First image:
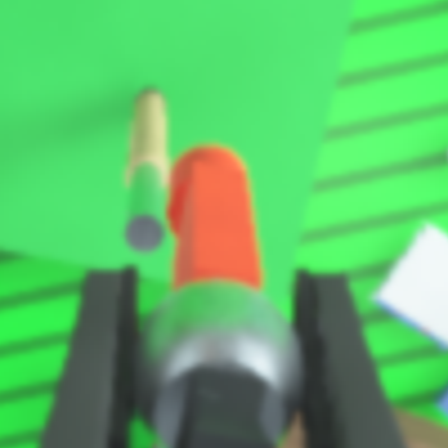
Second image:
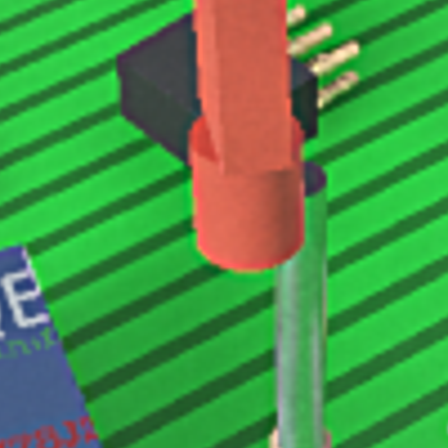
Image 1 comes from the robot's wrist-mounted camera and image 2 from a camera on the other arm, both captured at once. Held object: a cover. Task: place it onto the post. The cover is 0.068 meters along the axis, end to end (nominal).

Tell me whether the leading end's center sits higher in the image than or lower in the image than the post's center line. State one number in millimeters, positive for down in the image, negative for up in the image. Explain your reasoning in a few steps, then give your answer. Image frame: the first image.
Leading end at (207, 182), post at (144, 233)
Gap along the axis ≈ 1.4 mm
Pushed straight on, it lands at (207, 180)
Its miss has a component of 53.4 px up in the image
Scale that way ≈ 7.86 px/mm
Offset = 53.4 / 7.86 = 6.8 mm
Final answer: -6.8
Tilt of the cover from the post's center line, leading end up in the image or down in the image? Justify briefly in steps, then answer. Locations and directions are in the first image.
Leading end at (207, 182)
50 mm back along its center line: (217, 368)
If it were straight, that would be at (234, 297)
The difference has a component of 72.6 px down in the image
At about 11.65 px/mm, that's 72.6 / 11.65 = 6.2 mm
Its back end leans asin(6.2 / 50) = 7° that way, so its leading end points up in the image
Final answer: up
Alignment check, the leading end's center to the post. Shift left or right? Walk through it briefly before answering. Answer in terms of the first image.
Leading end at (207, 182), post at (144, 233)
Gap along the axis ≈ 1.4 mm
Pushed straight on, it lands at (207, 180)
Its miss has a component of 62.8 px right
Scale that way ≈ 8.04 px/mm
Offset = 62.8 / 8.04 = 7.8 mm
Final answer: left
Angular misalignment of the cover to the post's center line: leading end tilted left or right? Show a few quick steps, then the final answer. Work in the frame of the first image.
Leading end at (207, 182)
50 mm back along its center line: (217, 368)
If it were straight, that would be at (234, 297)
The difference has a component of 16.2 px left
At about 12.17 px/mm, that's 16.2 / 12.17 = 1.3 mm
Its back end leans asin(1.3 / 50) = 1° that way, so its leading end points right
Final answer: right
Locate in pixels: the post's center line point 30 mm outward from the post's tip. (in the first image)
(141, 302)
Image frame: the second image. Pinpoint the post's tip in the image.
(300, 178)
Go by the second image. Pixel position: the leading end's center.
(251, 239)
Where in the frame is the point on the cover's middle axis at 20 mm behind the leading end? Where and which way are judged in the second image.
(241, 53)
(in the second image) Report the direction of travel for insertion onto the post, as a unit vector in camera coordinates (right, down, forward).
[0.06, 0.73, 0.68]
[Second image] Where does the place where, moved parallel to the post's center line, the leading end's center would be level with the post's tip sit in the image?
(251, 250)
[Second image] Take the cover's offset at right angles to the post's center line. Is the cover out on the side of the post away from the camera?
No
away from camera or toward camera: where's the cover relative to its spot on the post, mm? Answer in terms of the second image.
toward camera, 9.3 mm
